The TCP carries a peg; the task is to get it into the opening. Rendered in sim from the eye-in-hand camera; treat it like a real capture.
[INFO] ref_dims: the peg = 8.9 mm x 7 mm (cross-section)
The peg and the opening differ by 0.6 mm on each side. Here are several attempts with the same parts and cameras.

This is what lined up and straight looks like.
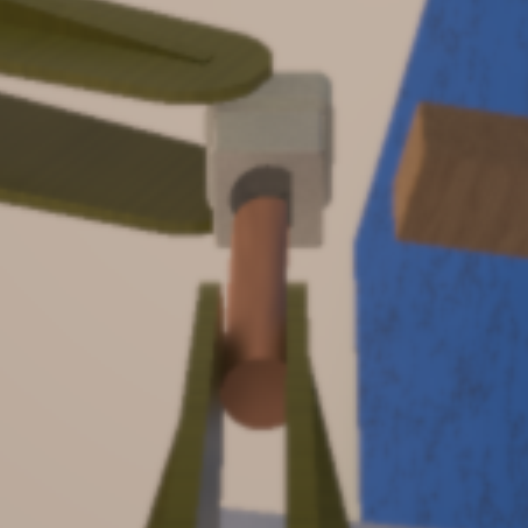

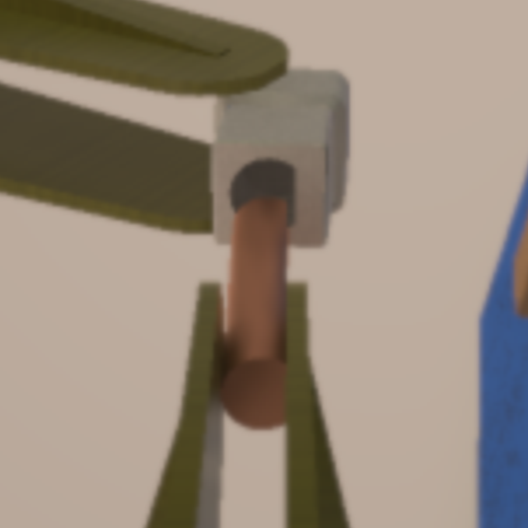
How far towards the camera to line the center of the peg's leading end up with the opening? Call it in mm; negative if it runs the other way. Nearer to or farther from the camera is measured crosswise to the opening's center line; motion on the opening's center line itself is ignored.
4
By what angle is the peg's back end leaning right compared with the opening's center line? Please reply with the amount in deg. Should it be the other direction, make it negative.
5
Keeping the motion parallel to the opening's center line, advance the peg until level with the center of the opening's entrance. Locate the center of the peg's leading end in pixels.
[268, 225]
